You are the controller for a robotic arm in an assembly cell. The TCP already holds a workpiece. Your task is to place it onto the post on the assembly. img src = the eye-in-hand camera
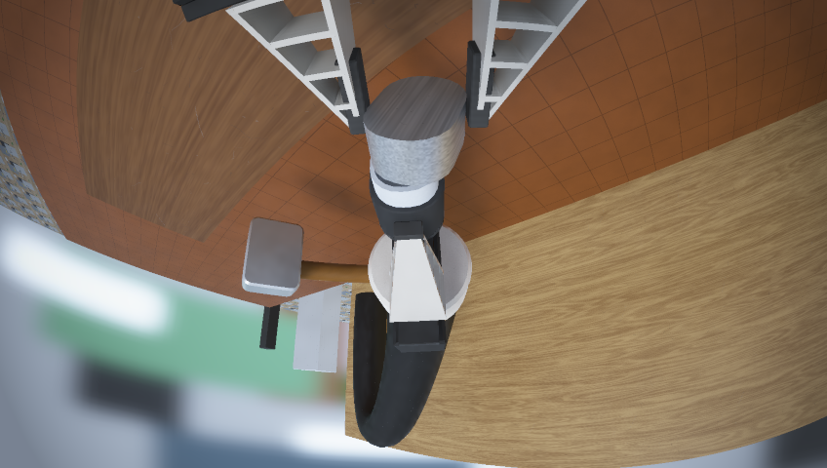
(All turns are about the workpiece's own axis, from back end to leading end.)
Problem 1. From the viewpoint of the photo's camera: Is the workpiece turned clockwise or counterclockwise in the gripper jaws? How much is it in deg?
clockwise, 22 degrees

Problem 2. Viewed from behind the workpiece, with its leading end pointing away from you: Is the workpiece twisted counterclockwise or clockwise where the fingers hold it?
clockwise

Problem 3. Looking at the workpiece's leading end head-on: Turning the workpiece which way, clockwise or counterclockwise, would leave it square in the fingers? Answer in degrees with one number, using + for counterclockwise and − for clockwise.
-22
